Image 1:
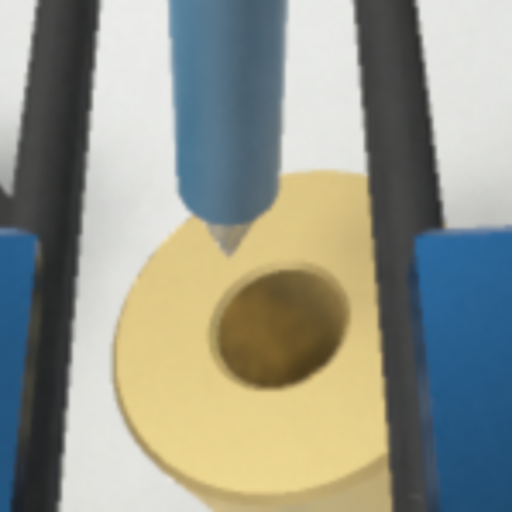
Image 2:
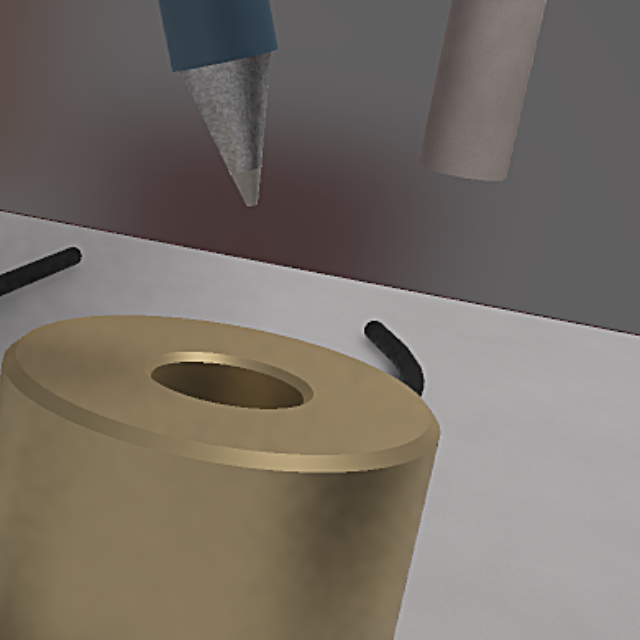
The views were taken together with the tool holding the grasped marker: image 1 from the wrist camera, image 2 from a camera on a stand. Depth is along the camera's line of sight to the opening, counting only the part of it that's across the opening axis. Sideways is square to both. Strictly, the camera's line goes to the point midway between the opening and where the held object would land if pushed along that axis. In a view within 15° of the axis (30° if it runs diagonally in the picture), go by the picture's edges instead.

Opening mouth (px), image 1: [278, 324]
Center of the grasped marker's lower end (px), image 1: [228, 253]
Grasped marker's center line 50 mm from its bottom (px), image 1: [228, 42]
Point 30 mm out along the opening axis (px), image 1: [208, 241]
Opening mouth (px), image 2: [228, 379]
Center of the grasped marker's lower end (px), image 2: [252, 205]
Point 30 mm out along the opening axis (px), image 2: [267, 163]
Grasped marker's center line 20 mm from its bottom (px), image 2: [223, 53]
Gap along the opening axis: 24 mm
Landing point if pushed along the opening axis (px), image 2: [221, 378]
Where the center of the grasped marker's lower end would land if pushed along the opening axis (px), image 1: [283, 319]
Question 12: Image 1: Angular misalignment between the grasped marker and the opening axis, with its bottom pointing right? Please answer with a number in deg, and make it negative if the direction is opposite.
-18.0
